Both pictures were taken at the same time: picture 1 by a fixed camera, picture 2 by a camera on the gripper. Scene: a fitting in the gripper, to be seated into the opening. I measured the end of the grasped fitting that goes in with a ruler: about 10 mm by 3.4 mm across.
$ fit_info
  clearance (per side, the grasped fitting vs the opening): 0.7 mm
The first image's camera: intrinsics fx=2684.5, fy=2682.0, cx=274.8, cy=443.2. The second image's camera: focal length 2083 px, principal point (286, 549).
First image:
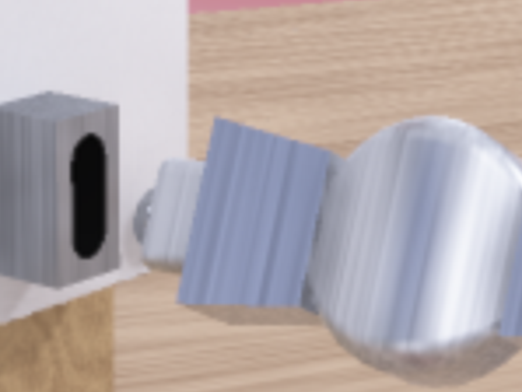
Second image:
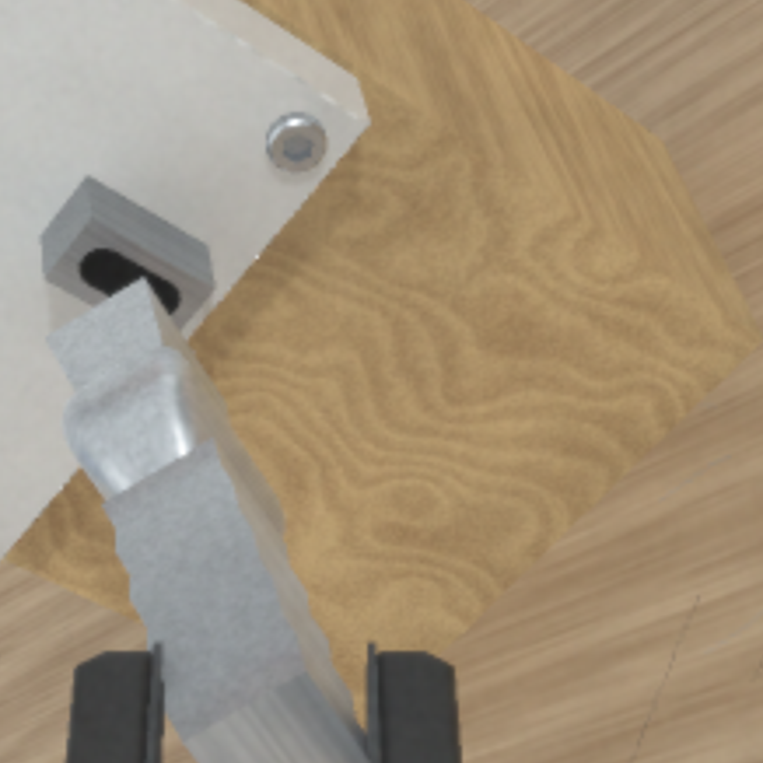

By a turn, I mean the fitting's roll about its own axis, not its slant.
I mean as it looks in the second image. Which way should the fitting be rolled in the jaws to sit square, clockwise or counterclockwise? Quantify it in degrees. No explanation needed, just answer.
28° clockwise
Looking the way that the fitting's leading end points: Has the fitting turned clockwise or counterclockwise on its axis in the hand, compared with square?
Counterclockwise
